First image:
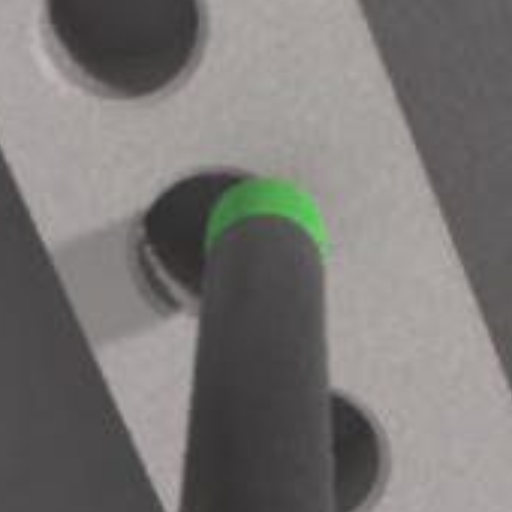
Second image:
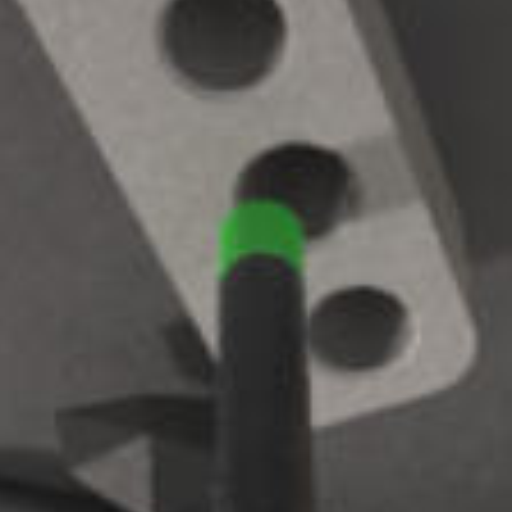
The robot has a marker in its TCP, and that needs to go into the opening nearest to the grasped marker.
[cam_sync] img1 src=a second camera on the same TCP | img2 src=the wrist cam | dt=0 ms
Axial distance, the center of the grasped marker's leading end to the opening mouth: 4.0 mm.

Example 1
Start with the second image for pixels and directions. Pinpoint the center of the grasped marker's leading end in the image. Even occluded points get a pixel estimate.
[260, 233]
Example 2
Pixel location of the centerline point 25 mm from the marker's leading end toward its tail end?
[262, 334]
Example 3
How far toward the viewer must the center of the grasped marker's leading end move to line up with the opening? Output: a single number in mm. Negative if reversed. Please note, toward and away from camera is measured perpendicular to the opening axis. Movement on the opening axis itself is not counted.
3.5
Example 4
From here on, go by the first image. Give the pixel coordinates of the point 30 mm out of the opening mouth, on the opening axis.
[211, 337]
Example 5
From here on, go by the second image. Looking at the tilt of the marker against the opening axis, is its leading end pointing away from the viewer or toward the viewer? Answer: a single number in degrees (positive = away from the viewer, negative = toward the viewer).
1
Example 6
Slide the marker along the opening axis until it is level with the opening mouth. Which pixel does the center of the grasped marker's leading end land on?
[260, 218]
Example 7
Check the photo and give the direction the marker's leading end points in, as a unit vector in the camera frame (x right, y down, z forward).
[-0.02, -0.76, 0.65]
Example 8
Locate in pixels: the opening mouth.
[298, 198]
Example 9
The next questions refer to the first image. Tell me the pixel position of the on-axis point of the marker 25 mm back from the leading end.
[263, 303]
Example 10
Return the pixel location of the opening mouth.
[214, 250]
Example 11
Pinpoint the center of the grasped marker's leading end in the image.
[265, 230]
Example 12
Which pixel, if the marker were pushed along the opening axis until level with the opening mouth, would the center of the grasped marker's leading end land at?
[265, 220]
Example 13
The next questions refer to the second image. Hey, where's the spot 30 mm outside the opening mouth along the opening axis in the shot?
[300, 319]
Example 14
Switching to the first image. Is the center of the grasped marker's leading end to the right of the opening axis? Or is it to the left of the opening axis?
Right
